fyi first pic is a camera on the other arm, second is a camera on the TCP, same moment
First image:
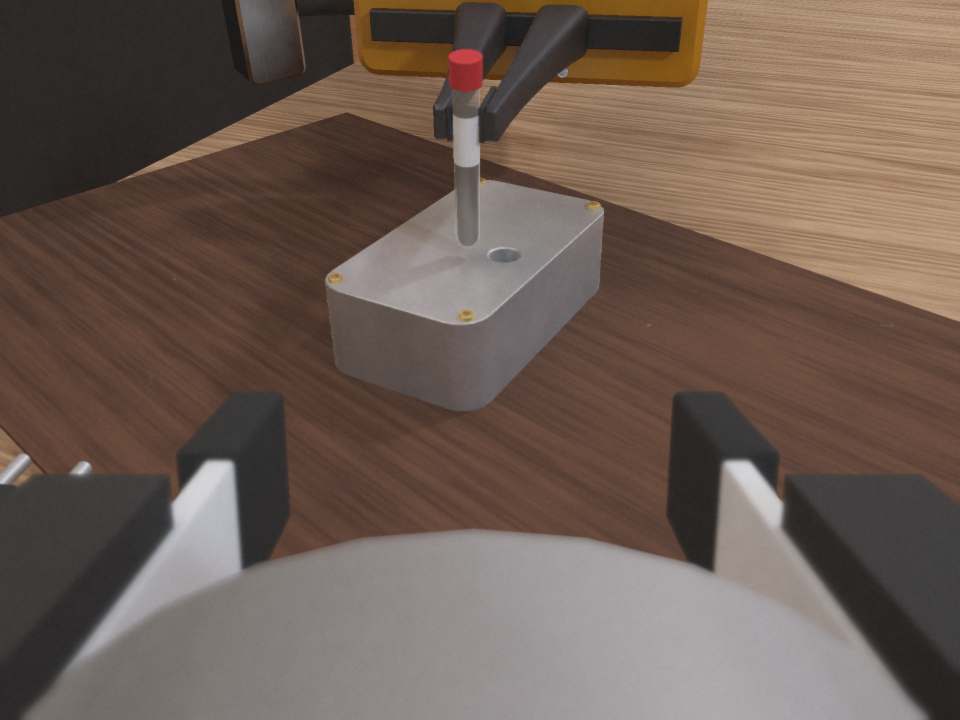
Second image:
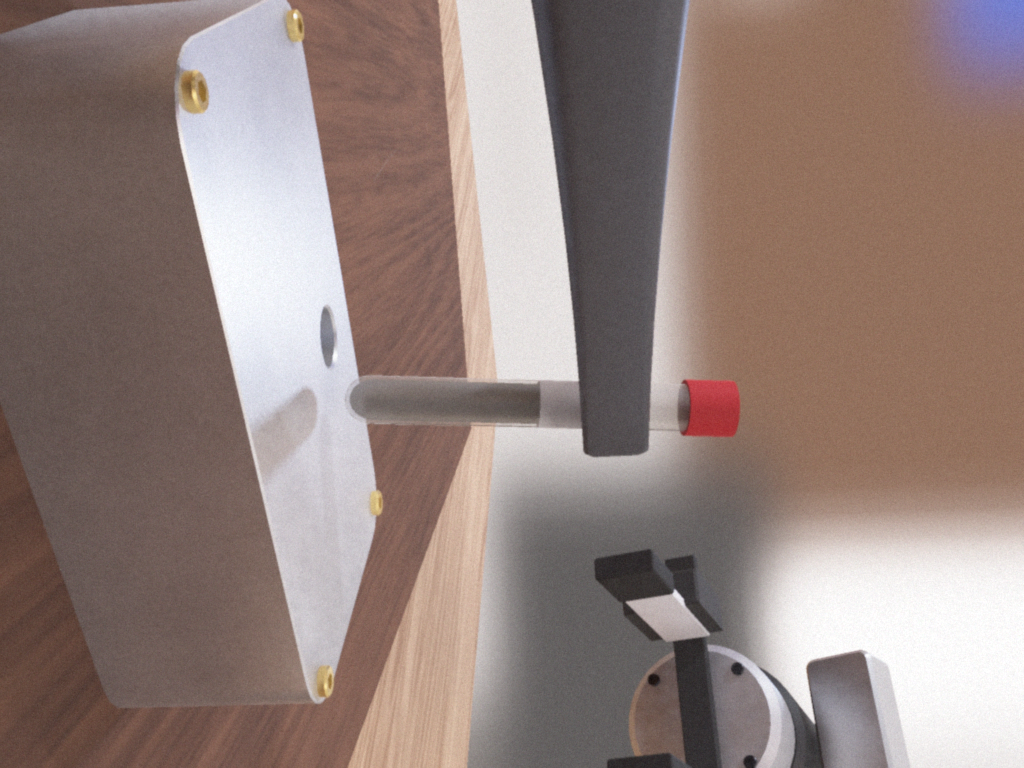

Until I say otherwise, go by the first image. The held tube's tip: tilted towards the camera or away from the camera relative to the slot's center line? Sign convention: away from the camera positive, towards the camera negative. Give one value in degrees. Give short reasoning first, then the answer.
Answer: If it were straight, the held tube would be seen about 64° from end-on
It's seen about 54° from end-on
Its rear end leans 64 - 54 = 10° towards the camera, so its tip points away from the camera
=> 10
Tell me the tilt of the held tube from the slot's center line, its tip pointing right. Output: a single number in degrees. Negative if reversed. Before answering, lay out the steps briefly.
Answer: Tip at [468, 246]
50 mm back along its center line: [466, 110]
If it were straight, that would be at [464, 99]
The difference has a component of 2.3 px right
At about 3.28 px/mm, that's 2.3 / 3.28 = 0.7 mm
Its rear end leans asin(0.7 / 50) = 1° that way, so its tip points left
=> -1
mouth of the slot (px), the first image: [504, 254]
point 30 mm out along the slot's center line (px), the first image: [504, 171]
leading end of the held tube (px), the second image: [345, 398]
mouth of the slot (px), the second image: [328, 337]
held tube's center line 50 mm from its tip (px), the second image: [636, 406]
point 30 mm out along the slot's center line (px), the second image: [499, 328]
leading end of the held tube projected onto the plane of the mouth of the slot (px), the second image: [323, 399]
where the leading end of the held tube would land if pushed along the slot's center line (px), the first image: [468, 256]
